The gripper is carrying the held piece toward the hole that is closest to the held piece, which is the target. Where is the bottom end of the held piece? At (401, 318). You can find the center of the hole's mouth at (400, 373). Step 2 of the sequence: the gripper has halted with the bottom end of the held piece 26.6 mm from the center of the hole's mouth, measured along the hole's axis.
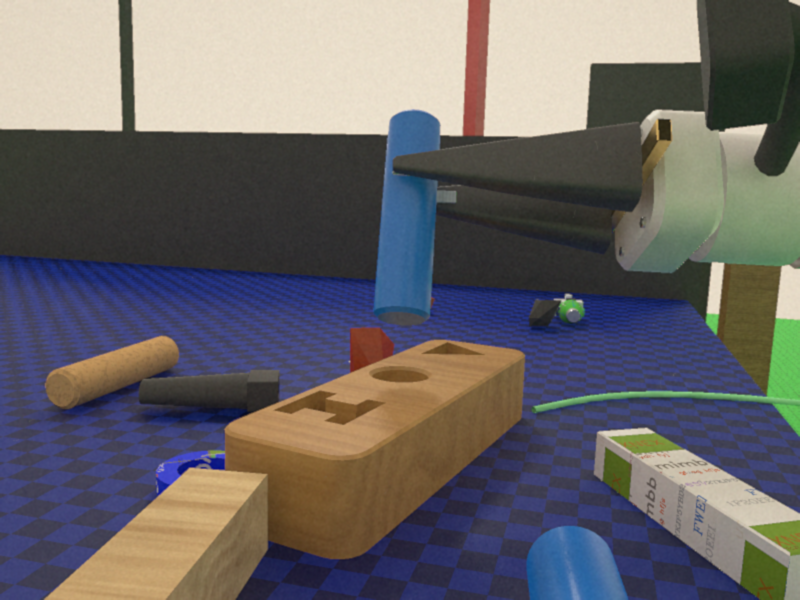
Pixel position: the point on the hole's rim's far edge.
(400, 366)
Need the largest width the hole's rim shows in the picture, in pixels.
56 px
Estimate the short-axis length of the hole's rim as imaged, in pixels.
15 px
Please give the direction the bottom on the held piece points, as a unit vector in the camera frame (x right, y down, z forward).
[-0.06, 0.95, -0.30]
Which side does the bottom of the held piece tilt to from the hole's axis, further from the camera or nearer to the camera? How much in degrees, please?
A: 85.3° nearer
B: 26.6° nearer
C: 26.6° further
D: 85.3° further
B
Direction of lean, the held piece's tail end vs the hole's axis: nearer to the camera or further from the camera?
further
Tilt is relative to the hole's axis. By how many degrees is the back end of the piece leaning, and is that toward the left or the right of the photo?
2.1°, toward the right.
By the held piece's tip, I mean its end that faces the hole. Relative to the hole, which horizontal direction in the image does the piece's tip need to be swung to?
Right
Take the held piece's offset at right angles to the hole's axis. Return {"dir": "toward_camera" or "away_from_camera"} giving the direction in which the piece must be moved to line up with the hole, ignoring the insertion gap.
{"dir": "away_from_camera"}
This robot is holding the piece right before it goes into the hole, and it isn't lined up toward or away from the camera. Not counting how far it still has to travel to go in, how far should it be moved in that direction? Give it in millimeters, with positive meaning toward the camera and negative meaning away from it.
-6 mm
